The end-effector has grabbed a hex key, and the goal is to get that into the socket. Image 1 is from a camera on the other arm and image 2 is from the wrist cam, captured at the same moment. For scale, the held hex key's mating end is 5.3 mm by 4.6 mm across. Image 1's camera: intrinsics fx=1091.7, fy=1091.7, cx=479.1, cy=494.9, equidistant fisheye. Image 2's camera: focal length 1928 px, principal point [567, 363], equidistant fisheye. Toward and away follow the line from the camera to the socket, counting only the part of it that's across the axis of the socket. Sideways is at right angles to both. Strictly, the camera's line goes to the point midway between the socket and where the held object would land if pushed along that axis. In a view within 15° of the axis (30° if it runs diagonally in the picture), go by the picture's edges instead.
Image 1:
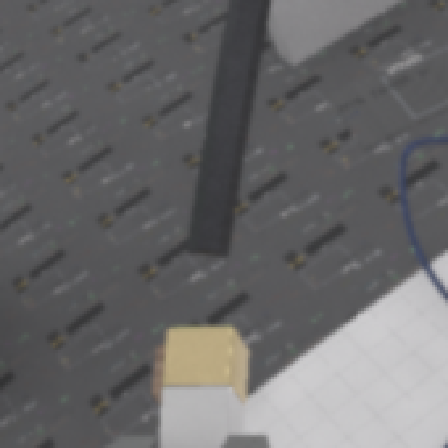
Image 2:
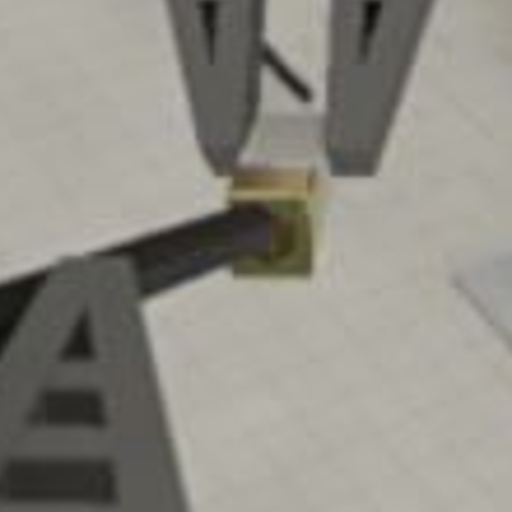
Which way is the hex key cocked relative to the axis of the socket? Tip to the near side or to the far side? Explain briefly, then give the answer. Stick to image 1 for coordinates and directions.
Tip at [207, 255]
30 mm back along its center line: [246, 21]
If it were straight, that would be at [228, 50]
The difference has a component of 40.3 px to the near side
At about 4.33 px/mm, that's 40.3 / 4.33 = 9.3 mm
Its back end leans asin(9.3 / 30) = 18° that way, so its tip points to the far side
=> Far side

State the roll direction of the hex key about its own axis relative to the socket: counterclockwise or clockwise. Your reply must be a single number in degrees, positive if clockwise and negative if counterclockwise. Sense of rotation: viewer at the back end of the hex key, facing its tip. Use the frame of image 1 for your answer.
14

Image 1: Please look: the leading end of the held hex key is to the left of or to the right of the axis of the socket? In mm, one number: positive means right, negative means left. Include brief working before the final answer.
Tip at [207, 255], socket at [209, 338]
Gap along the axis ≈ 9.1 mm
Pushed straight in, it lands at [201, 325]
Its miss has a component of 8.7 px left
Scale that way ≈ 8.19 px/mm
Offset = 8.7 / 8.19 = 1.1 mm
=> -1.1

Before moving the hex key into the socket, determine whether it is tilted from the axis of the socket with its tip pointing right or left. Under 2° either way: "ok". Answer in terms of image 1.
Left

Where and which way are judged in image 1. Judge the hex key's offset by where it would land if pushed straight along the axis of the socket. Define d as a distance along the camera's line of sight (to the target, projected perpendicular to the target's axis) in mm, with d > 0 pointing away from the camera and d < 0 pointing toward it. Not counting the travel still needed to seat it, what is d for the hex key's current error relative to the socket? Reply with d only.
-4.7

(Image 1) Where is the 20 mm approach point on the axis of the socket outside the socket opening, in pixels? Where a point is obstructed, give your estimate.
[221, 193]

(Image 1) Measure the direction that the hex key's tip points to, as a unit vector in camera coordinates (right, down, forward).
[-0.14, 0.99, 0.10]

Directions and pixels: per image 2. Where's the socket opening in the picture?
[268, 237]

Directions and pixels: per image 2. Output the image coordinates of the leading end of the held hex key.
[251, 227]

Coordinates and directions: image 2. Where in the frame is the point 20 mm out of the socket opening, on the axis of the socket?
[239, 325]

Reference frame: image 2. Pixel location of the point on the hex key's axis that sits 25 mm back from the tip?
[165, 258]

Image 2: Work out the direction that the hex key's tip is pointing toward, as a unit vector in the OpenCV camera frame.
[0.12, -0.17, 0.98]

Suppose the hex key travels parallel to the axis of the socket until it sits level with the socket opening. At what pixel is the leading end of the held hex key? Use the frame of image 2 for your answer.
[264, 191]
